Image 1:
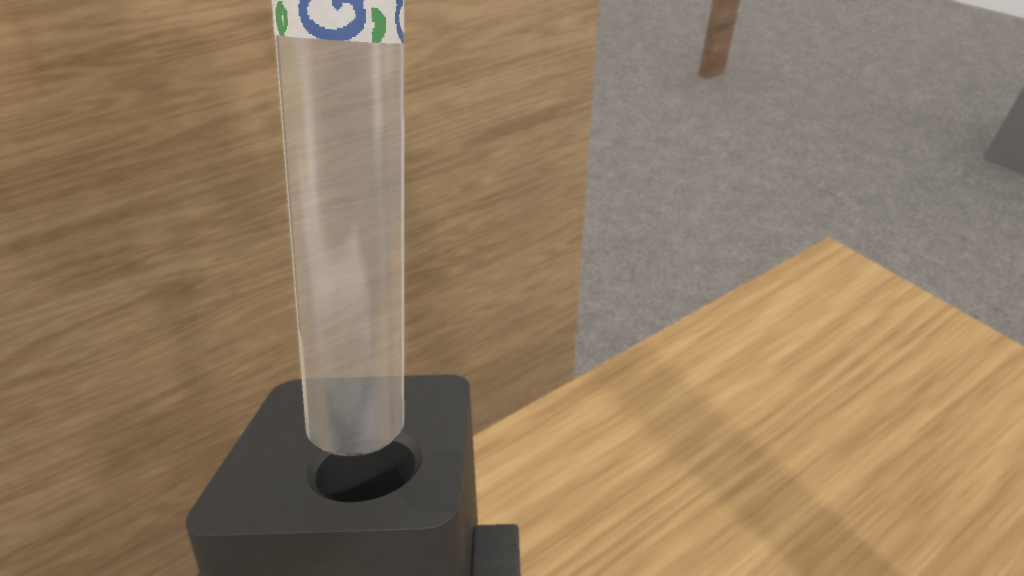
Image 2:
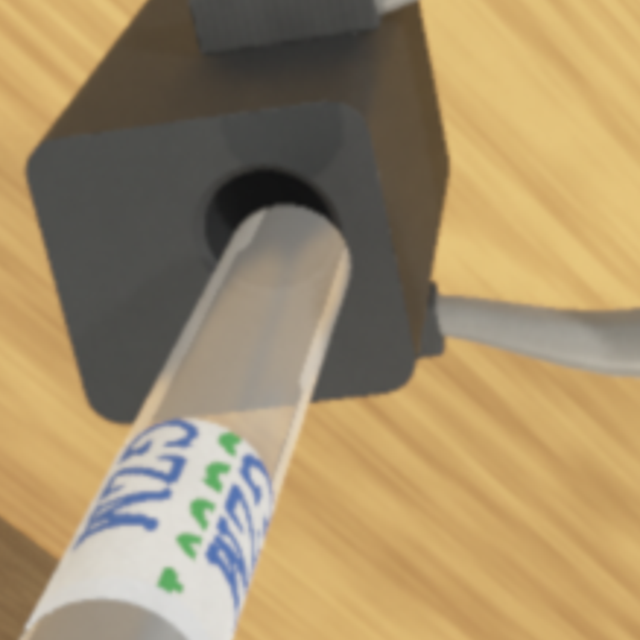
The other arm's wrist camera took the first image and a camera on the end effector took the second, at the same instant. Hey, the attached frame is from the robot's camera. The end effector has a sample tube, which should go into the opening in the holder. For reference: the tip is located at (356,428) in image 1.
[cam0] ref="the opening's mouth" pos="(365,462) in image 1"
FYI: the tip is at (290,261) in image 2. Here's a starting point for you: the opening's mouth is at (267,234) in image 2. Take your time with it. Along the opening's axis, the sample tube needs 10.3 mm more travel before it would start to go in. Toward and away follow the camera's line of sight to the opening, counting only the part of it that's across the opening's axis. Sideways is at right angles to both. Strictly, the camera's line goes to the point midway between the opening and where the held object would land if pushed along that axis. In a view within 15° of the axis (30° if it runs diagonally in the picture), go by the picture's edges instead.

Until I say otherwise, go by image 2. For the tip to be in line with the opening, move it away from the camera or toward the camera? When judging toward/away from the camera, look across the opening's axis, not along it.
away

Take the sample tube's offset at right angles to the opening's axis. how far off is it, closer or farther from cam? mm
closer, 3.1 mm

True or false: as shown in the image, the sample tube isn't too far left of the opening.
True

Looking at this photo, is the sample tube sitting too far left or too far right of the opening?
It's sitting too far right.

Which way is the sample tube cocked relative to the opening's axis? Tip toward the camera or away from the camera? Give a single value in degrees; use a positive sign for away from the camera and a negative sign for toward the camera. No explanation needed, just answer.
5

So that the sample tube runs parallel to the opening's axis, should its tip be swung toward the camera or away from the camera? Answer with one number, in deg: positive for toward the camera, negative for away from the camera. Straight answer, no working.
5
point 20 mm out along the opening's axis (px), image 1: (351,359)
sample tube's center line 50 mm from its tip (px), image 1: (343,97)
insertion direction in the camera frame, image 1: [0.03, 0.93, 0.36]
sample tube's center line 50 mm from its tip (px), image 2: (205,459)
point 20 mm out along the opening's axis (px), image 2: (237,310)
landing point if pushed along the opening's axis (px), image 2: (303,223)
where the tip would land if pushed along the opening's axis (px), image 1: (363,481)
